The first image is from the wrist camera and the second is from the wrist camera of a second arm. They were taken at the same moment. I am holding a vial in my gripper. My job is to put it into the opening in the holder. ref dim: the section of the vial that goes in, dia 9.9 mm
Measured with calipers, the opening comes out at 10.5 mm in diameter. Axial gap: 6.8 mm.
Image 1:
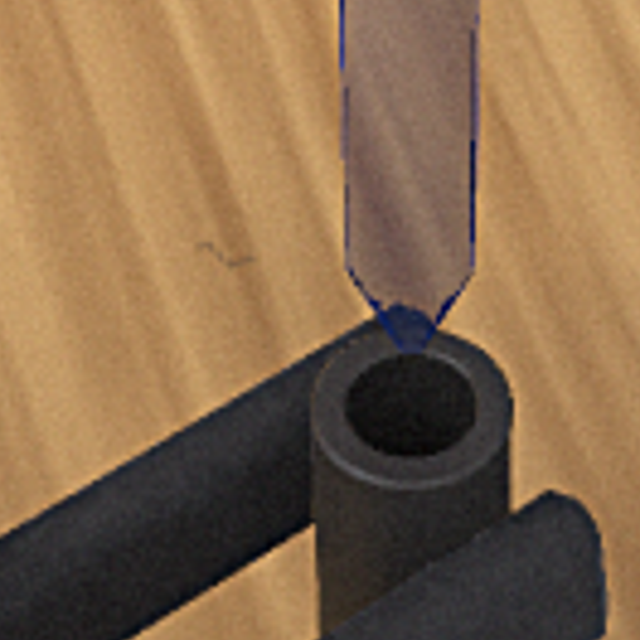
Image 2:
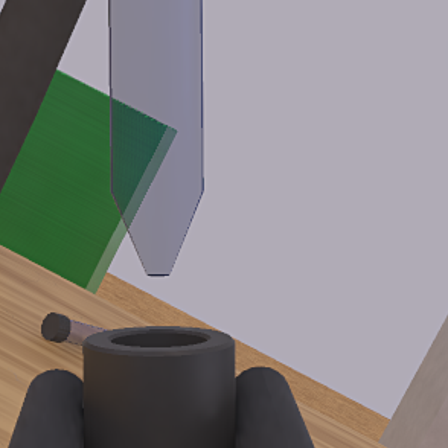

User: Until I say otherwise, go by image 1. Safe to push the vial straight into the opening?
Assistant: Yes. It's lined up and straight, so slide it straight in.
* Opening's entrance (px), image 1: (411, 401)
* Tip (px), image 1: (411, 341)
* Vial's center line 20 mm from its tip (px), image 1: (409, 148)
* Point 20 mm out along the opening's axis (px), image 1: (410, 216)
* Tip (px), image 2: (158, 275)
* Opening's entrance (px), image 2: (158, 337)
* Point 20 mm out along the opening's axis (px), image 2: (156, 150)
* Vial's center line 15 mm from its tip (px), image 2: (156, 134)
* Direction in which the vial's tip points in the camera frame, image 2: [0.01, 1.00, 0.05]
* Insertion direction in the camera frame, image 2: [0.01, 1.00, 0.05]
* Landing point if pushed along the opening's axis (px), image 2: (158, 337)
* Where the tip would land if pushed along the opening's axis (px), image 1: (411, 401)

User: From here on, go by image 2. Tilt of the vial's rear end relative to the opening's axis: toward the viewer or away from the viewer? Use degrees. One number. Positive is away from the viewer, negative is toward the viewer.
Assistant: 0.0
